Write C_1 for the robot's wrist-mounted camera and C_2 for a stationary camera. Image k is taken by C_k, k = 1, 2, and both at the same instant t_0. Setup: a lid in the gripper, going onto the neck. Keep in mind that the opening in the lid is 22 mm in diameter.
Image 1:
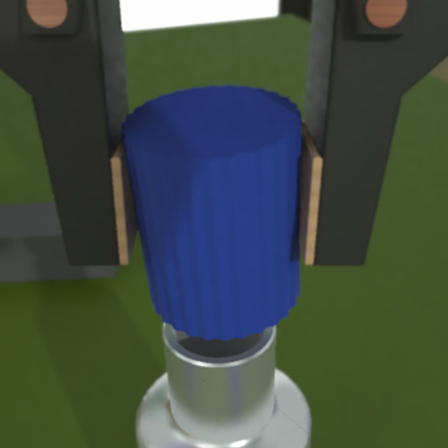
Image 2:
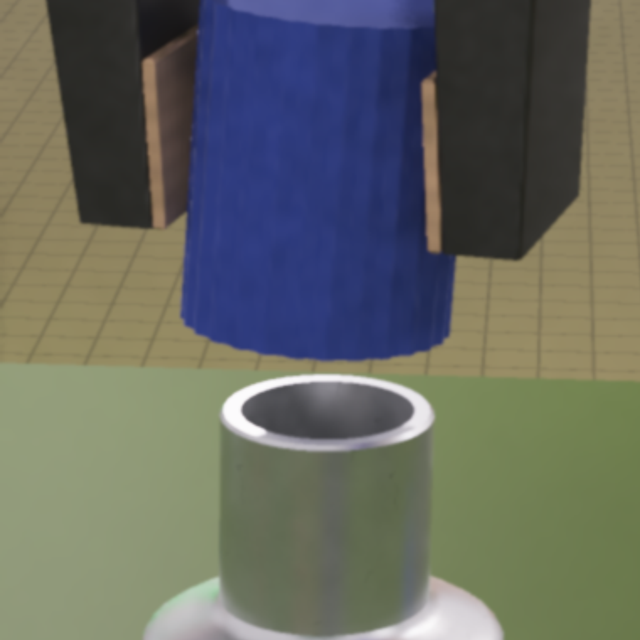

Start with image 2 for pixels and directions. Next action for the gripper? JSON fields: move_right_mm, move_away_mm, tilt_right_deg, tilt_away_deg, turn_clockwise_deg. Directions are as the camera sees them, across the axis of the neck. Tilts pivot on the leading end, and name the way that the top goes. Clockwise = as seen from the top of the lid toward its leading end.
{"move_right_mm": 1.2, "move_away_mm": -0.6, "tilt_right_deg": -3, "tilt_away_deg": -3, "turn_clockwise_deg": 0}
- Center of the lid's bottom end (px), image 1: [224, 286]
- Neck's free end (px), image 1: [218, 325]
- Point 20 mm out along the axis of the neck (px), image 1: [214, 230]
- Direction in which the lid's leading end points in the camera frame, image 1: [0.07, 0.82, 0.56]
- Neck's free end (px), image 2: [327, 409]
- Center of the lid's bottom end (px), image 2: [316, 322]
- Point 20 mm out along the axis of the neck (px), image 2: [330, 210]
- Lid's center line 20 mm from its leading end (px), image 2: [331, 119]
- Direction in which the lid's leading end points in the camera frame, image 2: [-0.11, 0.97, 0.22]
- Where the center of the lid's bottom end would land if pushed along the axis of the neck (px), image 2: [315, 407]
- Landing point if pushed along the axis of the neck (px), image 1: [226, 325]
